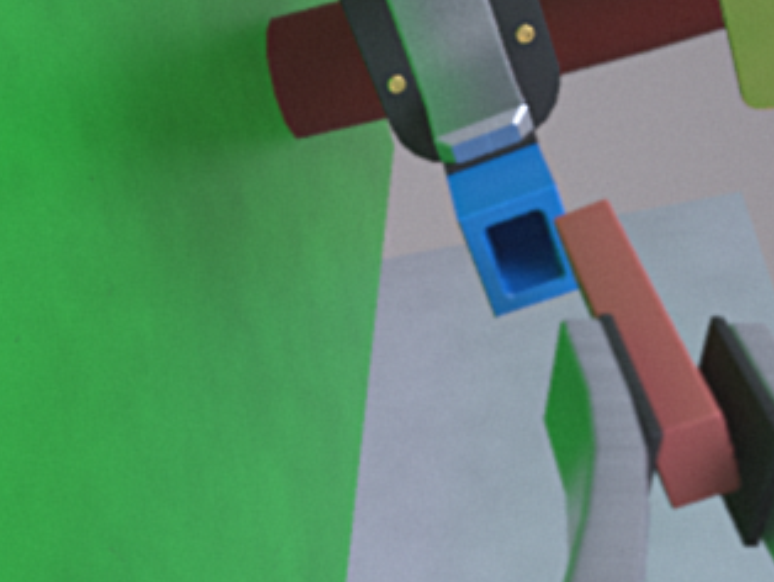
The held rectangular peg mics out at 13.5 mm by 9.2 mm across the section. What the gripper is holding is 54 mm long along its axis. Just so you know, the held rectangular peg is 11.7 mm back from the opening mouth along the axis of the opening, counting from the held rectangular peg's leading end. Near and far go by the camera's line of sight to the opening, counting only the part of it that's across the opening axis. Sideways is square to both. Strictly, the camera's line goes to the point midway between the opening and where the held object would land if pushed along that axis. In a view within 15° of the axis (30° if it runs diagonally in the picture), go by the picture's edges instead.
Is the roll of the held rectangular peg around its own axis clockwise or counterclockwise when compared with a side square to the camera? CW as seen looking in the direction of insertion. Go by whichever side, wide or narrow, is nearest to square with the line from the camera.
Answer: clockwise

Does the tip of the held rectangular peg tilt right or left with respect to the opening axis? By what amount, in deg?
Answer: left, 1 degree

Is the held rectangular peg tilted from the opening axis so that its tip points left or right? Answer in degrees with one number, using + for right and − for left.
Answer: -1

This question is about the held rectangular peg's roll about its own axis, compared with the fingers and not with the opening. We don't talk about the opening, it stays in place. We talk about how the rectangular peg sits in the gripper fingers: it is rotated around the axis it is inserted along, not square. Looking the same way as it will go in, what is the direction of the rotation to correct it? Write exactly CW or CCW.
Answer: CW

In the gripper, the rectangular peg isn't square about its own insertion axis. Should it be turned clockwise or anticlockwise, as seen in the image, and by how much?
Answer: clockwise, 26°

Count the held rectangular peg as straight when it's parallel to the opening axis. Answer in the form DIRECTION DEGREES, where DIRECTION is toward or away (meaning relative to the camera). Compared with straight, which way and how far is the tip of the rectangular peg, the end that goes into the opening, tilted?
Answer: toward 2

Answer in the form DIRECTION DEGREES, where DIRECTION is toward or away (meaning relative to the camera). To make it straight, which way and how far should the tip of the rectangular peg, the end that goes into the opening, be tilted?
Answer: away 2

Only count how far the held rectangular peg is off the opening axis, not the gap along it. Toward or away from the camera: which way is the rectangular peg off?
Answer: Toward the camera

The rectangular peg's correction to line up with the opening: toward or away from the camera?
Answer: Away

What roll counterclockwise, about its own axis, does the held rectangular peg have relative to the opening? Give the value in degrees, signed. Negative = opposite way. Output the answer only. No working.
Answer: 2
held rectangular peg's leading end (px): x=590, y=240
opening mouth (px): x=524, y=254
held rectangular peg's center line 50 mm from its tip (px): x=686, y=442
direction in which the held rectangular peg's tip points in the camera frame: [-0.02, -0.56, 0.83]
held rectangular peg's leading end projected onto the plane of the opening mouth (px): x=576, y=207
